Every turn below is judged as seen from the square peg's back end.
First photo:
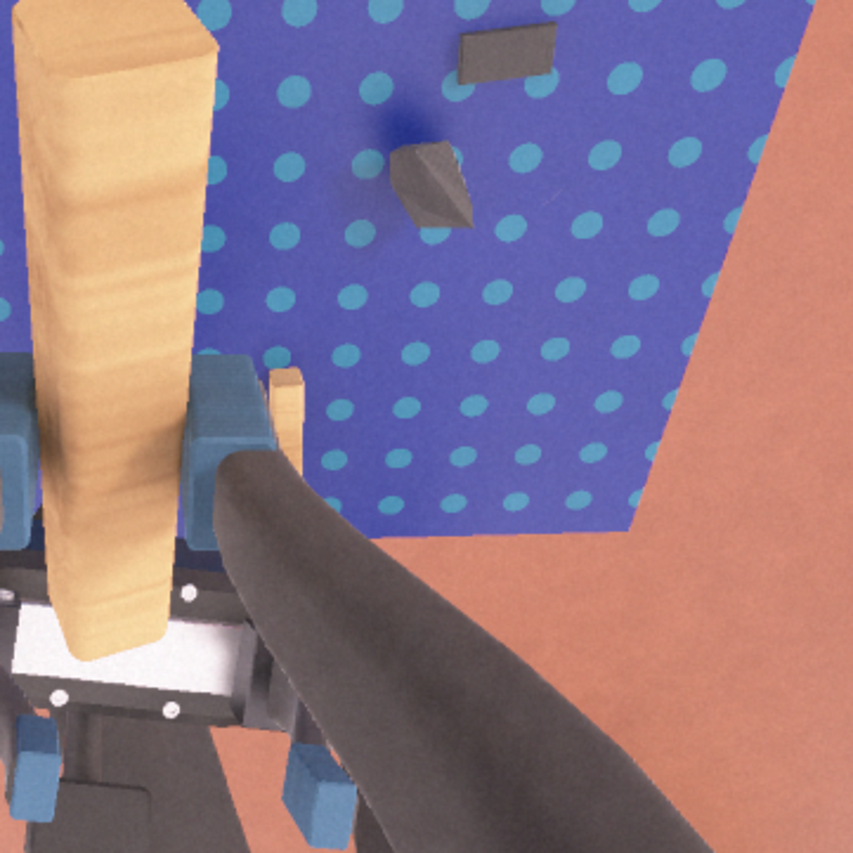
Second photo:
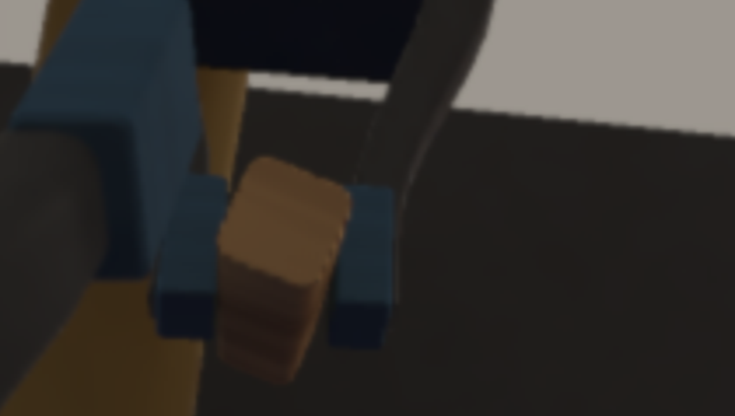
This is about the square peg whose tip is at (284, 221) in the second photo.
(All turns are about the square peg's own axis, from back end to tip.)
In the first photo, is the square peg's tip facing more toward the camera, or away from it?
away
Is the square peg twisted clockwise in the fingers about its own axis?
no
